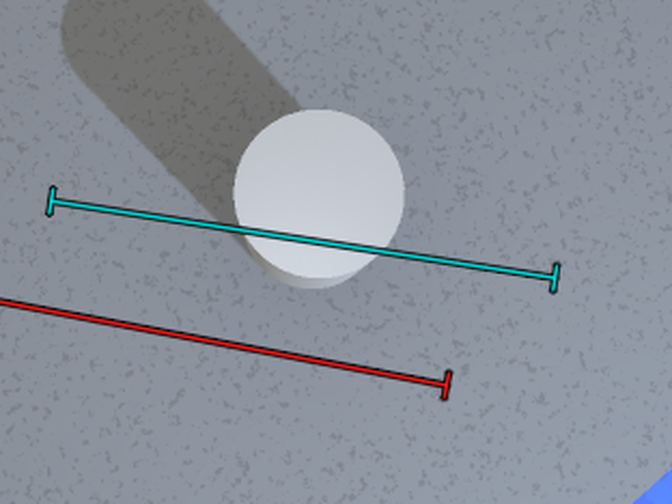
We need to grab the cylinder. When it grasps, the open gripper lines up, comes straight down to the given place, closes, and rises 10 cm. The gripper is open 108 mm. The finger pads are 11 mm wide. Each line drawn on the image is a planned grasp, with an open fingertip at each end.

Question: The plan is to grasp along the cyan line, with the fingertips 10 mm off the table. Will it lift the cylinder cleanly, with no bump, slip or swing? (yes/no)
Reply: yes
